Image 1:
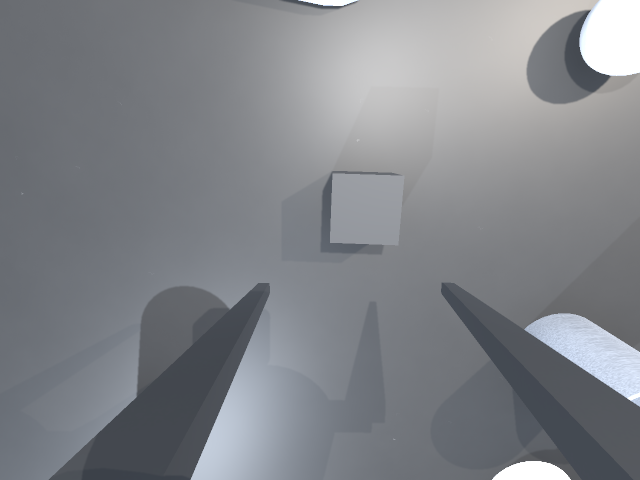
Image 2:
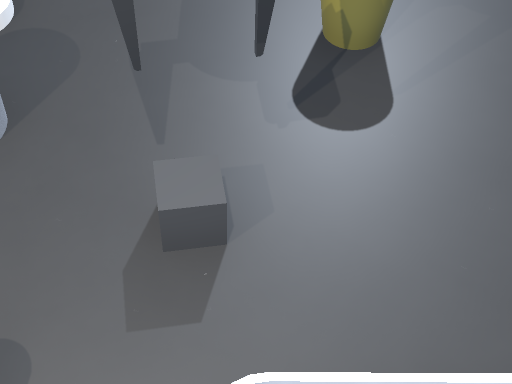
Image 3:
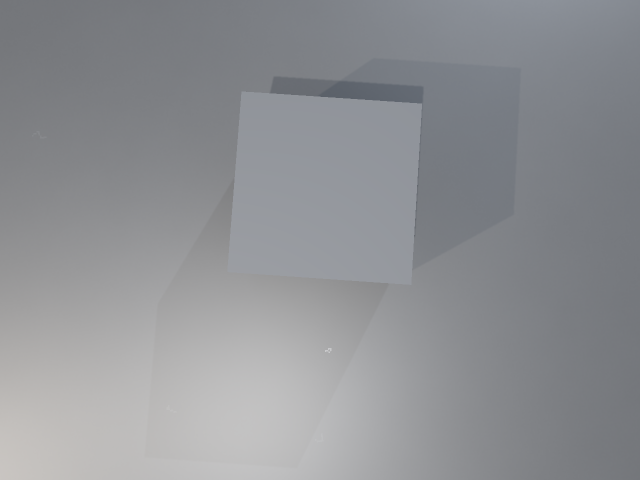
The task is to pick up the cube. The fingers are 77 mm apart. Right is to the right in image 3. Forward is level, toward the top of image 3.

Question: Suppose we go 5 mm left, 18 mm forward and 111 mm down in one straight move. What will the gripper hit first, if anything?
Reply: Nothing
